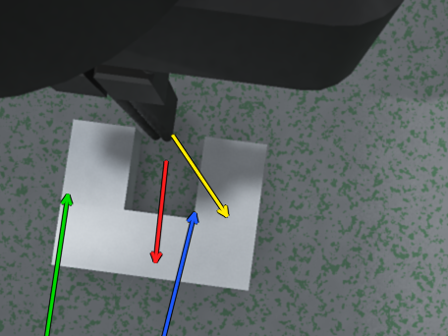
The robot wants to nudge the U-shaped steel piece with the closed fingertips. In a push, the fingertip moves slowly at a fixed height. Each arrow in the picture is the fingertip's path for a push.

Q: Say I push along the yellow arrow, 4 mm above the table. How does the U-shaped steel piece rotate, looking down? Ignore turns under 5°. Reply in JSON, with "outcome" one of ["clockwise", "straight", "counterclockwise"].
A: {"outcome": "clockwise"}
